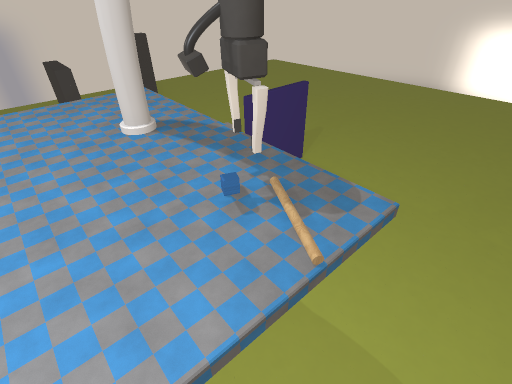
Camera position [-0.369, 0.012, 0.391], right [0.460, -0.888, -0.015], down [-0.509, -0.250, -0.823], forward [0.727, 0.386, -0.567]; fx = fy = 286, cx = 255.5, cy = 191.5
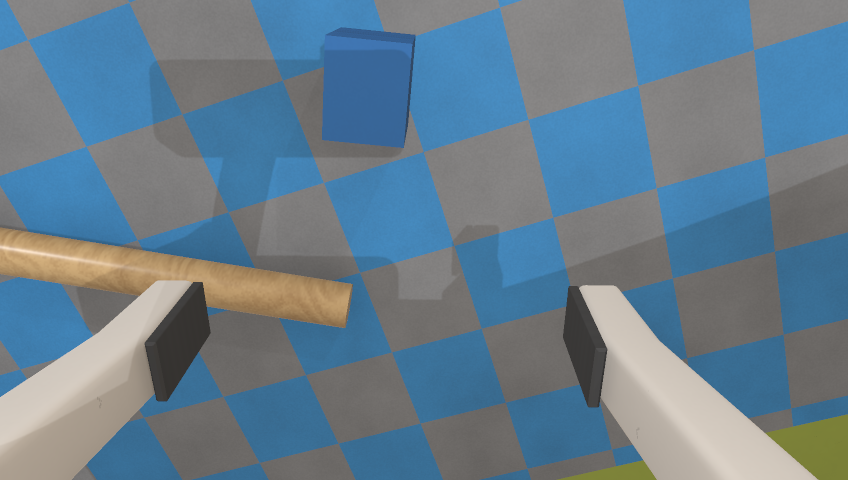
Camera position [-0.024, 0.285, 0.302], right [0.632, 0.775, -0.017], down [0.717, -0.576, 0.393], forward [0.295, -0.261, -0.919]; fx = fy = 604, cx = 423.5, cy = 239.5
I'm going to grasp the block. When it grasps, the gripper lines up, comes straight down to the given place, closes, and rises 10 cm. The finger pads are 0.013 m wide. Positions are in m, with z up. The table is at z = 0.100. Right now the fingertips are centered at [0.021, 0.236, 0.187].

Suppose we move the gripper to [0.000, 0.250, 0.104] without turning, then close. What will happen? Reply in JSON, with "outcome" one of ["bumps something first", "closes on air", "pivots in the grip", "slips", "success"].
{"outcome": "success"}

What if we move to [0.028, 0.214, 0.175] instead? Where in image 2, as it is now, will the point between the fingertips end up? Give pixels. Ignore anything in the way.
[344, 352]

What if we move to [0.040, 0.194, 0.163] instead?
[325, 391]

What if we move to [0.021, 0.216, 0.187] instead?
[318, 357]

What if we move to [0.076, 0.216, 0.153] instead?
[463, 411]

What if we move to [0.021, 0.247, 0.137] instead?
[427, 202]

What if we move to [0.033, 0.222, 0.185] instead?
[376, 372]

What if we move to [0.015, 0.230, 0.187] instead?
[350, 305]
